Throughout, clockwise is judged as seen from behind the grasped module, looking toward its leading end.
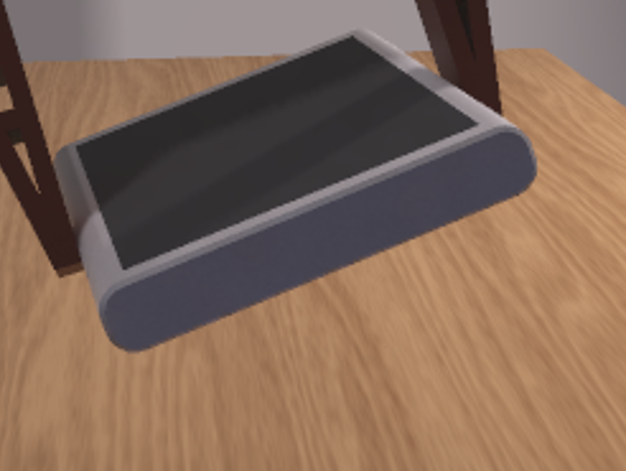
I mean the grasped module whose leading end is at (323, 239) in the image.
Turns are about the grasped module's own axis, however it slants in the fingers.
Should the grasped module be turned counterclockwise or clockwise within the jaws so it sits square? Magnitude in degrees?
counterclockwise, 5°

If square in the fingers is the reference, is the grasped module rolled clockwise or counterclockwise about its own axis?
clockwise
